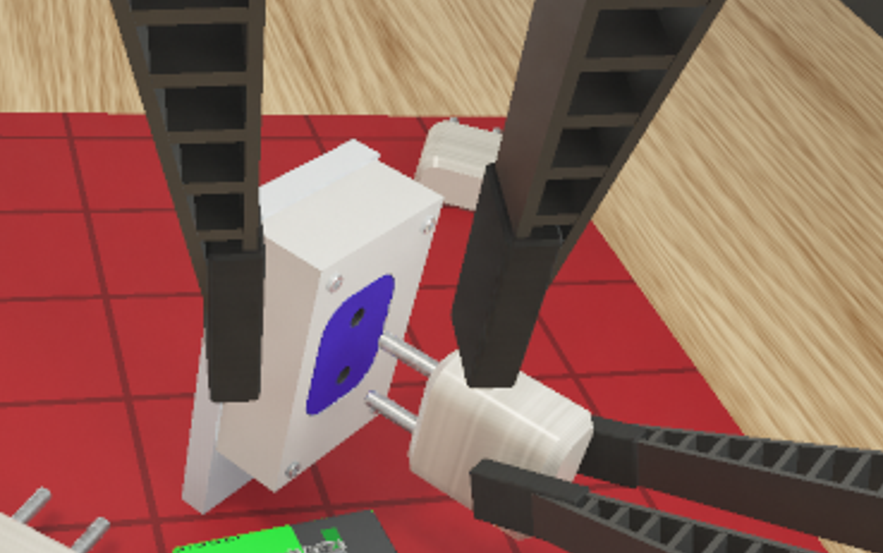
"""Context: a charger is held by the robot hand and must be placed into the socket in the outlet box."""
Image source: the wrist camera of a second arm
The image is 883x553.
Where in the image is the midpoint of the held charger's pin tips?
x=374, y=368
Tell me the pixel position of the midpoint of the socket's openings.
x=350, y=347
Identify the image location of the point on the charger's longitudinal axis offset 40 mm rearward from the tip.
x=510, y=451
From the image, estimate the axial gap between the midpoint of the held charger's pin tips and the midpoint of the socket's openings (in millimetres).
10.1 mm
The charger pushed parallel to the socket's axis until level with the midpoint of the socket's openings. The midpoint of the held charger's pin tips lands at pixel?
x=343, y=347
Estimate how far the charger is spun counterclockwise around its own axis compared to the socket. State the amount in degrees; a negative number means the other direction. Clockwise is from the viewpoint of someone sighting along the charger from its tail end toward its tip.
2
